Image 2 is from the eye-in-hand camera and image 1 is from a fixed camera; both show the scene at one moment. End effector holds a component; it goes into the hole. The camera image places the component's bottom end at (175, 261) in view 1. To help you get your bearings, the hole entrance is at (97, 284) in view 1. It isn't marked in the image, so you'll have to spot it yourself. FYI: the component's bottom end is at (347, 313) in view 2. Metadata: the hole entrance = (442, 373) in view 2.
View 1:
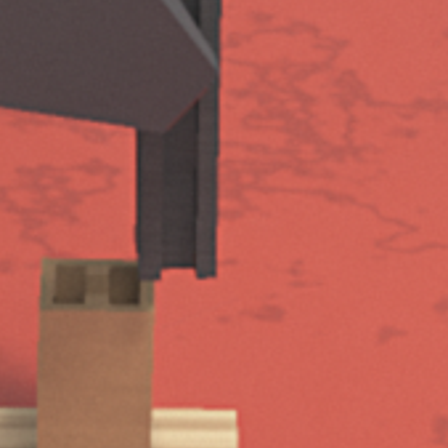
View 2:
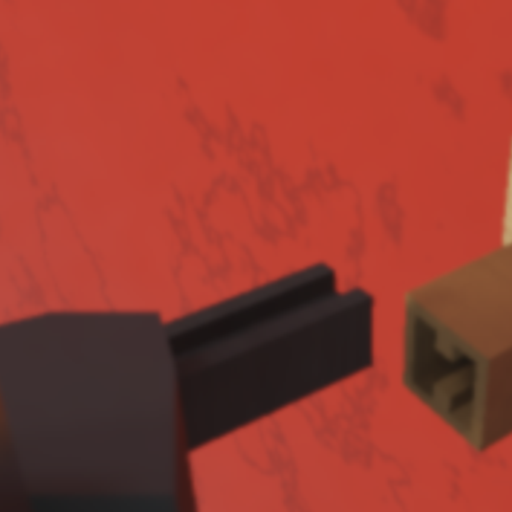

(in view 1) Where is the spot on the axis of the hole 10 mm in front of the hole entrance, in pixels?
(98, 217)
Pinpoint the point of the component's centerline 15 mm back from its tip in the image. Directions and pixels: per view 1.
(176, 160)
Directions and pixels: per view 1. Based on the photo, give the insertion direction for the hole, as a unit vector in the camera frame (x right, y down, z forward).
[-0.08, 0.91, 0.42]
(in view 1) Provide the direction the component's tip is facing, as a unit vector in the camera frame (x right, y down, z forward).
[-0.07, 0.88, 0.47]
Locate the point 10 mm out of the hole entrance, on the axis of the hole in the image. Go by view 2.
(377, 407)
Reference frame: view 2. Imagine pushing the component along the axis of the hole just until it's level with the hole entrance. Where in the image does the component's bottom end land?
(392, 292)
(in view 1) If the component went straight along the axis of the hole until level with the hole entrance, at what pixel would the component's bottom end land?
(174, 306)
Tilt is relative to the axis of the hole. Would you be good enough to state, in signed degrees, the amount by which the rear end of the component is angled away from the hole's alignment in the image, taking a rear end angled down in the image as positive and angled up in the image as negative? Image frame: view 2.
-2°
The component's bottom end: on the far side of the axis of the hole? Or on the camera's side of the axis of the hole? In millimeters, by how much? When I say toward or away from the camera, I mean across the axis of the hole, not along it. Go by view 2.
Far side, 2 mm
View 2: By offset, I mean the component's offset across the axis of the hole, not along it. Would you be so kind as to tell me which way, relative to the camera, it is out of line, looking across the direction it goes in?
Away from the camera
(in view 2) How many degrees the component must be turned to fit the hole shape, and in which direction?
5° clockwise
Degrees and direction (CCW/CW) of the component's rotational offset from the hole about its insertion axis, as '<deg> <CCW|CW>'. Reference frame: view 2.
5 CCW
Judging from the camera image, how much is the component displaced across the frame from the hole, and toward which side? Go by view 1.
10 mm toward the right
